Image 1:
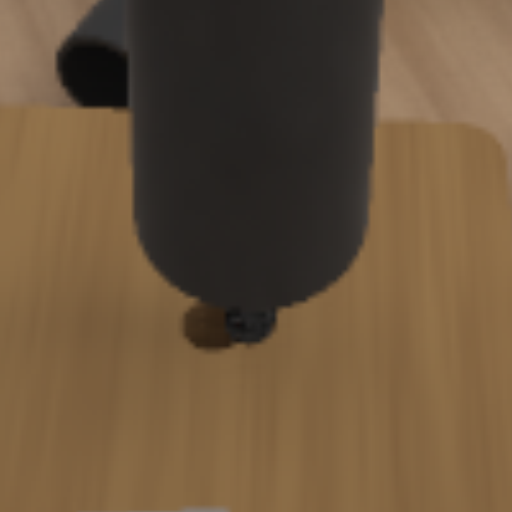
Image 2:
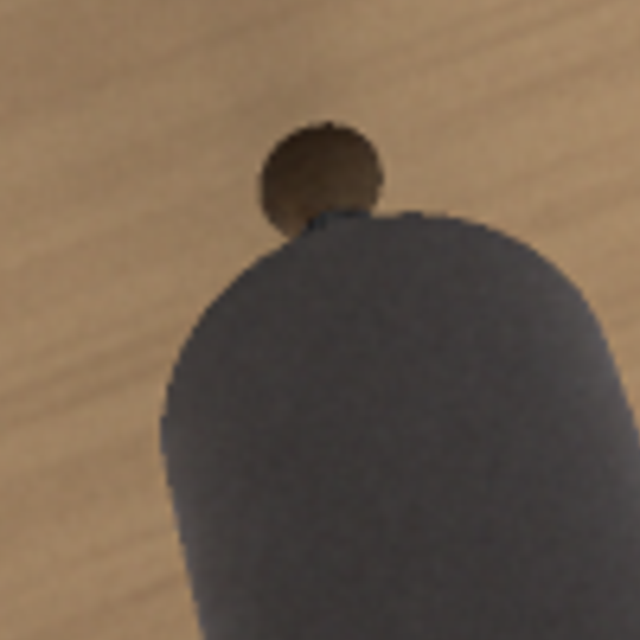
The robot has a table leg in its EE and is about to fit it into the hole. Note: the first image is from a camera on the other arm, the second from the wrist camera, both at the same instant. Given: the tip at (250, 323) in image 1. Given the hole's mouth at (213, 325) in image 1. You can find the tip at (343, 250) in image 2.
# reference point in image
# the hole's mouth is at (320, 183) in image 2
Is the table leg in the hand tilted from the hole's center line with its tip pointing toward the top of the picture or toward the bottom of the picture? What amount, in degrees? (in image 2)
up, 1.5°
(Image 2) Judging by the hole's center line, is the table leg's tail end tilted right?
no
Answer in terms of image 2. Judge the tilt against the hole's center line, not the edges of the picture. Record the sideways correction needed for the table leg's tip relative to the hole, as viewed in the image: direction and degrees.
Left, 9.7°
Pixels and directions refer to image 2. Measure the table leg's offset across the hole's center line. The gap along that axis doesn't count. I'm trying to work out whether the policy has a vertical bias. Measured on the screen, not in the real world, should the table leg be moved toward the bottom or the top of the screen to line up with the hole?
Top
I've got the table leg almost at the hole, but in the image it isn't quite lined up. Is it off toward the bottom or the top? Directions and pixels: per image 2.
bottom
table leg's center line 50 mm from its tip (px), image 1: (253, 46)
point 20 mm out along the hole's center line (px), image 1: (214, 205)
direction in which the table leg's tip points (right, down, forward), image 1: [-0.01, 0.53, 0.85]
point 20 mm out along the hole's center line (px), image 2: (422, 307)
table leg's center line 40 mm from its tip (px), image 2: (435, 569)
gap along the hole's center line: 0.6 mm
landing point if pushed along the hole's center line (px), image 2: (340, 247)
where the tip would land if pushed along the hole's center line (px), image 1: (249, 326)
